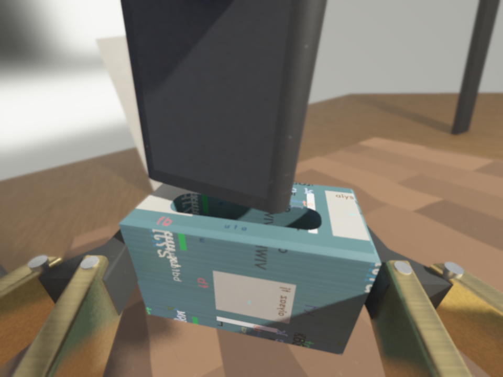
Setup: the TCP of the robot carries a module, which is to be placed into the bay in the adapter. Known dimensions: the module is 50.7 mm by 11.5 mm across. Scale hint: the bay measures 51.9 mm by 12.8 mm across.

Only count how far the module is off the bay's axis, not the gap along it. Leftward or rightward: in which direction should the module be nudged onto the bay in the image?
Rightward
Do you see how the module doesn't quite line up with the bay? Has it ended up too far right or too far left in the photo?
It's ended up too far left.
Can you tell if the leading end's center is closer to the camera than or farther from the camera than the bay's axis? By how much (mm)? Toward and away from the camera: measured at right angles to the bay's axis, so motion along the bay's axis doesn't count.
farther, 3 mm
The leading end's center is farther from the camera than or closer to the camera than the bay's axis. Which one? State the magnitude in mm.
farther, 3 mm
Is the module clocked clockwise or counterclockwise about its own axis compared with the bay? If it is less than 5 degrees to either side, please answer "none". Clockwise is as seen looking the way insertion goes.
clockwise
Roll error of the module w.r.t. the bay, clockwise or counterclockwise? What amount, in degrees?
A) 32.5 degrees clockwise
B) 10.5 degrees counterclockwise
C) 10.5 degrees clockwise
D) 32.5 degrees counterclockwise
C
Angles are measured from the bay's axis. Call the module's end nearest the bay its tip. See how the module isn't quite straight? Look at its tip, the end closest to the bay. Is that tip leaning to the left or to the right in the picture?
Left
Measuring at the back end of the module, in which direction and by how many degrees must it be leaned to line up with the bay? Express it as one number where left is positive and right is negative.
+2.8°
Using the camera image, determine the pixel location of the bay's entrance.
(243, 209)
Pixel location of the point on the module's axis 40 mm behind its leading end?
(214, 52)
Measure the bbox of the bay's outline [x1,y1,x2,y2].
[170, 193, 321, 229]
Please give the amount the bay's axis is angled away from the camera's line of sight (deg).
54.8 degrees
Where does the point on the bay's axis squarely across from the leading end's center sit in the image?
(243, 193)
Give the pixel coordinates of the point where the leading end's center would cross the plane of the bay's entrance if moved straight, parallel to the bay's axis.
(216, 205)
